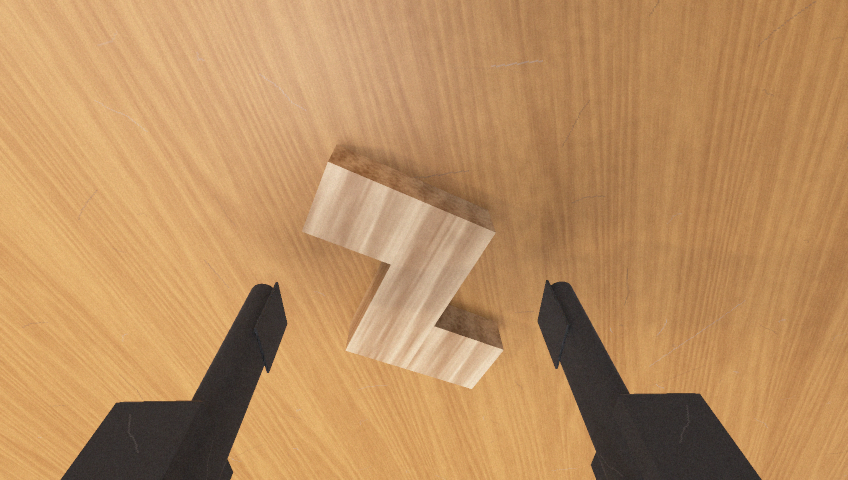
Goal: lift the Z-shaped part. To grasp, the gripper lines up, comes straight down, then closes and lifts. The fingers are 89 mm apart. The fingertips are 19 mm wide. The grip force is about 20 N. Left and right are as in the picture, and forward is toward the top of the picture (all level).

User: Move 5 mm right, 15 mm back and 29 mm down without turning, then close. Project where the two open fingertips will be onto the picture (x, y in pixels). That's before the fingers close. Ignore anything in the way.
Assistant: (320, 285) and (529, 283)

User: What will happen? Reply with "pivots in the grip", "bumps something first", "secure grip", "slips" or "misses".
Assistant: secure grip
